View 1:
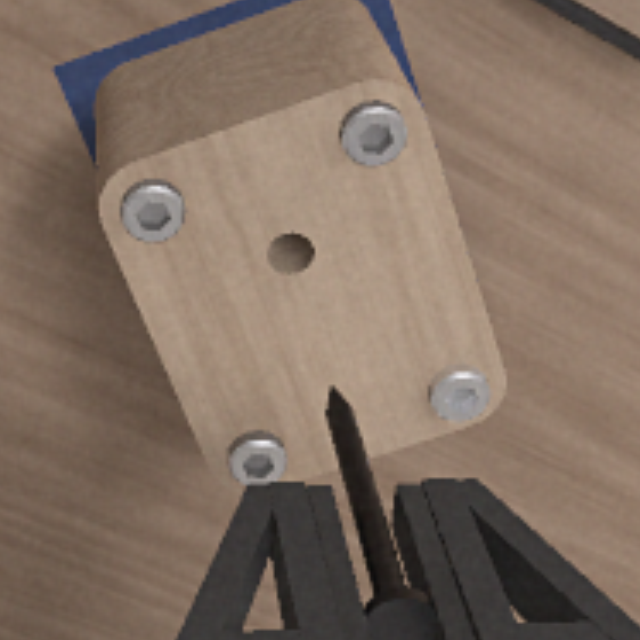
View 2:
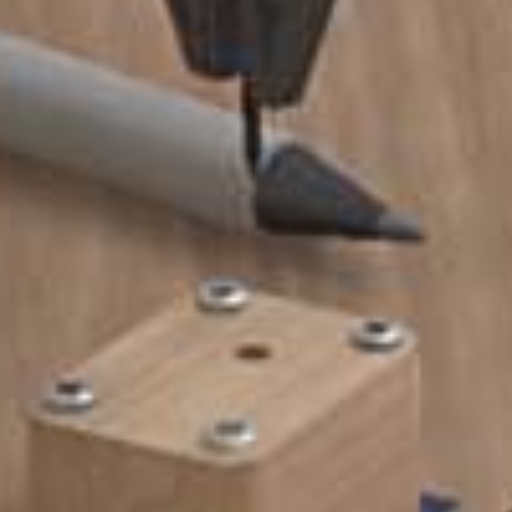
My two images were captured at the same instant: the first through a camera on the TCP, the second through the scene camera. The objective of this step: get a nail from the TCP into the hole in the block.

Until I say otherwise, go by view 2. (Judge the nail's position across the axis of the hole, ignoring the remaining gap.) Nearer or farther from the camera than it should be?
farther

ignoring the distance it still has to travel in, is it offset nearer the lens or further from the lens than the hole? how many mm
further from the lens, 0.6 mm
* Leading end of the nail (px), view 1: (332, 387)
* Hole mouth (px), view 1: (290, 253)
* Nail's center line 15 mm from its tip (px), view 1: (366, 505)
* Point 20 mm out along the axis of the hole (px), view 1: (323, 369)
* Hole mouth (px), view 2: (251, 353)
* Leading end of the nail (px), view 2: (253, 181)
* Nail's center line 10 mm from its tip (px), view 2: (251, 109)
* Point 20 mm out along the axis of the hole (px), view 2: (247, 212)
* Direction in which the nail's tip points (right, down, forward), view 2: [-0.08, 0.91, 0.40]
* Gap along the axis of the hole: 24.0 mm
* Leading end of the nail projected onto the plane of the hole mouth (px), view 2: (258, 351)
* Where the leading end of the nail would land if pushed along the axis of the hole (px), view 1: (291, 245)

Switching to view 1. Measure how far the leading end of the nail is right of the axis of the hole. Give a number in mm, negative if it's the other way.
0.3
